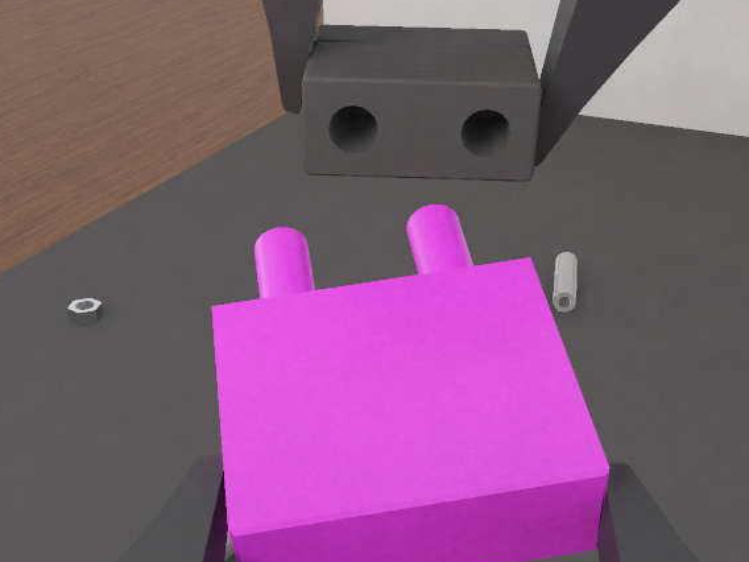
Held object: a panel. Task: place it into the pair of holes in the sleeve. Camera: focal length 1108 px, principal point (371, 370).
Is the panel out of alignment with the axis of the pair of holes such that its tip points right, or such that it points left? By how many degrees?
left, 12 degrees
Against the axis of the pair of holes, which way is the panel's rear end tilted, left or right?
right
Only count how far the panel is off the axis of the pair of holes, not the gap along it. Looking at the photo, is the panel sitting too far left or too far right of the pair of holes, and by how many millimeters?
Too far left, 6.5 mm
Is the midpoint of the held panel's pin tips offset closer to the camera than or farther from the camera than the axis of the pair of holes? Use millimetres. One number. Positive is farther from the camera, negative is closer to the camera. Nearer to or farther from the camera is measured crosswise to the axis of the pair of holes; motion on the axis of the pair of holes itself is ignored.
2.8
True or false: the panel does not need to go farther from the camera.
True
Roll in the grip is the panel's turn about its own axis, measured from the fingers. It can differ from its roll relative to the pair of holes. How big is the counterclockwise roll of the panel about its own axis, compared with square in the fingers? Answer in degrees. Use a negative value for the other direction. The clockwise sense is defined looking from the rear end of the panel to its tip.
3
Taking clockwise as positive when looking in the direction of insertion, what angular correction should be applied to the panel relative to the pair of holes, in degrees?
6°
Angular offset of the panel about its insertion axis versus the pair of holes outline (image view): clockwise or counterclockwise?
counterclockwise
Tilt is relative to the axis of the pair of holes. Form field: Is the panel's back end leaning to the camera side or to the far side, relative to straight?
The back end leans 13° to the far side.
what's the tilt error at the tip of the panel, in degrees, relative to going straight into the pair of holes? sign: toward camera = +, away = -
+13°
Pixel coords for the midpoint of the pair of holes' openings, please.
(419, 131)
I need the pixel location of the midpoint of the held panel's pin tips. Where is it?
(356, 233)
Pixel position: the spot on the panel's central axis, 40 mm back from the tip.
(422, 538)
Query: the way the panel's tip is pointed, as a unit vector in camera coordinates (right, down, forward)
[-0.15, -0.72, 0.68]
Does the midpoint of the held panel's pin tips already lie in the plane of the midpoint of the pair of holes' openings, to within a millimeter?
no
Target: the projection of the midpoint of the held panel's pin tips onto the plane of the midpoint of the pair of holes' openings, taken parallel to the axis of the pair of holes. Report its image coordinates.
(366, 149)
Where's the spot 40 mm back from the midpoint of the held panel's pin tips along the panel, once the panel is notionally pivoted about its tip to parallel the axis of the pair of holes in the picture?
(329, 460)
